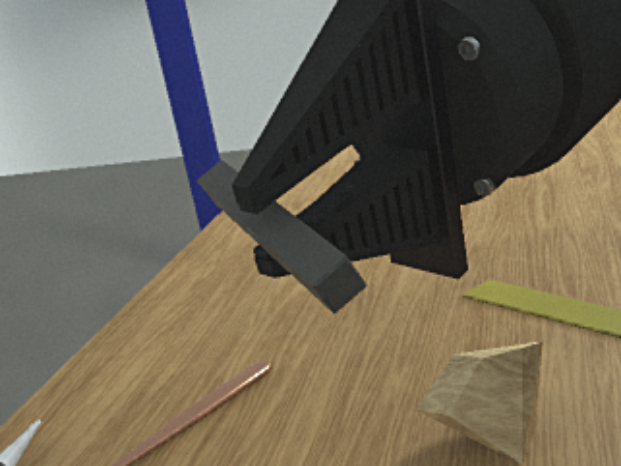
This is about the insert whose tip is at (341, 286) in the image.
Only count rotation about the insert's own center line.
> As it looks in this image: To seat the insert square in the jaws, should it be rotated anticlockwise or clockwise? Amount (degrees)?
Clockwise, 18.5 deg
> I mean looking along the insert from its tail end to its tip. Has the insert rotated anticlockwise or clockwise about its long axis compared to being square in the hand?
Clockwise
